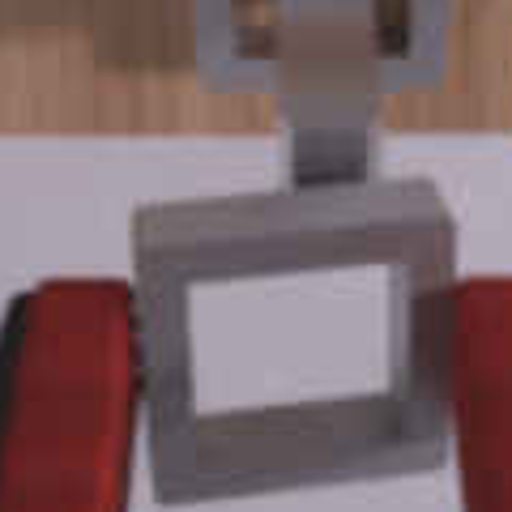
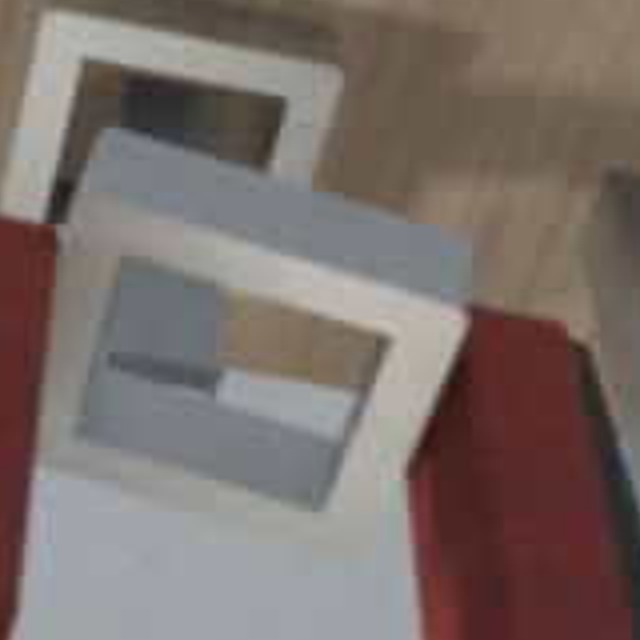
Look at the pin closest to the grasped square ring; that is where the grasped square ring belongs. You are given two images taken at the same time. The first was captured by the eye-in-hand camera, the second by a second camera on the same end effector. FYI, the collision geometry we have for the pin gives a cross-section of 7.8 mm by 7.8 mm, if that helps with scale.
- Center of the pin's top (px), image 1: (329, 162)
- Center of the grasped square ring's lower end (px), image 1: (286, 318)
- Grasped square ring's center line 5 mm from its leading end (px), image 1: (298, 355)
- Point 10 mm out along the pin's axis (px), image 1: (333, 243)
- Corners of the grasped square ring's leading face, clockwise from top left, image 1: (128, 203), (435, 172), (428, 421), (145, 456)
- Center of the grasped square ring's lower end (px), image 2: (246, 315)
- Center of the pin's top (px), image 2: (152, 416)
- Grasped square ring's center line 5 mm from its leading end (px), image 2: (231, 372)
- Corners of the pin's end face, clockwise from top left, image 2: (119, 376), (204, 392), (185, 455), (101, 440)
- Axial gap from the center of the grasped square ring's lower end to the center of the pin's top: 3.2 mm
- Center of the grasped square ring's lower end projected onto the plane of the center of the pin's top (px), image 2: (246, 282)
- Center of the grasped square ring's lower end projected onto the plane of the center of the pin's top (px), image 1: (286, 292)

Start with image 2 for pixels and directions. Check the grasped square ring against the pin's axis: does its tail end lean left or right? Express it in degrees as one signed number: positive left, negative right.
11

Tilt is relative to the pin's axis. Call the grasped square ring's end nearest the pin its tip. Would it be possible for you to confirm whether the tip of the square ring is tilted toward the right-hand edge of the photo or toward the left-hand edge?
It is tilted toward the right-hand edge.

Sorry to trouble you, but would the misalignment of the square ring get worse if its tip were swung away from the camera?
No

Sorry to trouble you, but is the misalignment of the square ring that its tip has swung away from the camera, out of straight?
No

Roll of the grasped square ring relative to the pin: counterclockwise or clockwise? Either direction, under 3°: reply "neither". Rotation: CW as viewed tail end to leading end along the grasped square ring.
neither

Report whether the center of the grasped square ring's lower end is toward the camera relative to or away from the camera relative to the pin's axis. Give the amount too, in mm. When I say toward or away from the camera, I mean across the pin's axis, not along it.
Toward, 11.4 mm

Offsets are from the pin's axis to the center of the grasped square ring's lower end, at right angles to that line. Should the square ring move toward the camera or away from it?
away

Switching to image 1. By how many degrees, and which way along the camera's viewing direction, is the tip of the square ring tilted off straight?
6° away from the camera

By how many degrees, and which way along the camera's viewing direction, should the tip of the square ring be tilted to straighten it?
6° toward the camera

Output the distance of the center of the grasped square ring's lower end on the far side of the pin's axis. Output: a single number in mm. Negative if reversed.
12.3

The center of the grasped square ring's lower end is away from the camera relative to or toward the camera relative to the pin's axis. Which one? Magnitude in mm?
Away, 12.3 mm

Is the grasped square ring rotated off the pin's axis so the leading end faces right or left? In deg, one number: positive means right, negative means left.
-10
